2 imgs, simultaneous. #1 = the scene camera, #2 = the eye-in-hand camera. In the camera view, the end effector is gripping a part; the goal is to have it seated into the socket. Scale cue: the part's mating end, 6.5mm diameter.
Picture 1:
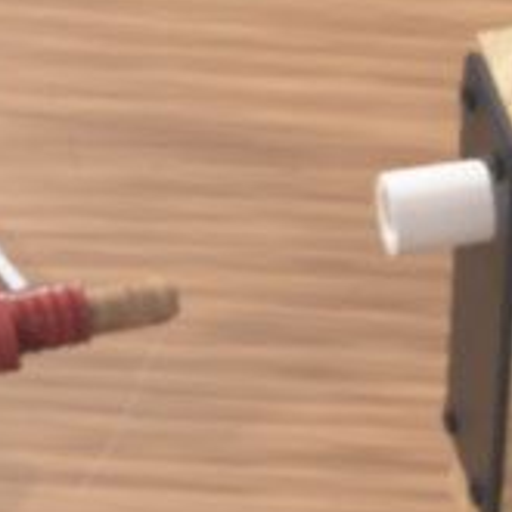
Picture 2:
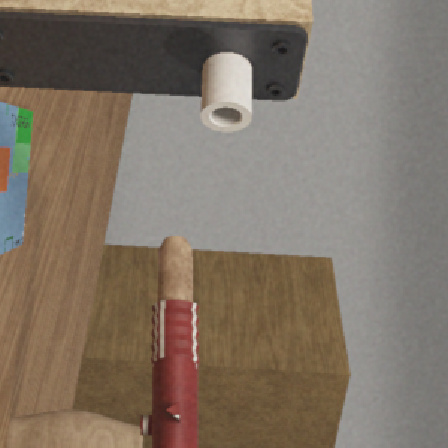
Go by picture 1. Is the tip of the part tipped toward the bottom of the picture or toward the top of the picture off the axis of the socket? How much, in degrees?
Up, 1°

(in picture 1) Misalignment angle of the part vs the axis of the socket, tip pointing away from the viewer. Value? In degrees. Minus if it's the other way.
6

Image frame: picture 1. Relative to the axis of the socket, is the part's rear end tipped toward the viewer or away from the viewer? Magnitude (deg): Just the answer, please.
Toward, 6°

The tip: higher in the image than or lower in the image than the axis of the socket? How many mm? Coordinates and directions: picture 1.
Lower, 7.1 mm

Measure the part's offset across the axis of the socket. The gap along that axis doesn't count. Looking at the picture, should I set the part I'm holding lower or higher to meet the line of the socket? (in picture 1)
higher

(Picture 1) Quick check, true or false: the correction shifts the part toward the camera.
True

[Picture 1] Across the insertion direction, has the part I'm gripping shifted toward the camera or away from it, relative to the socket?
It has shifted away from the camera.
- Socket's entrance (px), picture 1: [386, 215]
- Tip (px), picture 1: [174, 298]
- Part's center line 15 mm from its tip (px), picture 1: [68, 316]
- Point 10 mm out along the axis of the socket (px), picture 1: [316, 225]
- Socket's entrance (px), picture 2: [226, 117]
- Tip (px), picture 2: [175, 240]
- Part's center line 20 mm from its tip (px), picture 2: [175, 346]
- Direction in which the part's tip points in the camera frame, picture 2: [0.00, -0.81, 0.59]
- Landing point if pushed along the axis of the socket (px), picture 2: [183, 116]
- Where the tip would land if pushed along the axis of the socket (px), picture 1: [386, 266]

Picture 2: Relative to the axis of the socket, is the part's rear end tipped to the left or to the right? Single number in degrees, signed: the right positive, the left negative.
3

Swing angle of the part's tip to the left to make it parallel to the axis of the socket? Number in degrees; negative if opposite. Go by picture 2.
-3
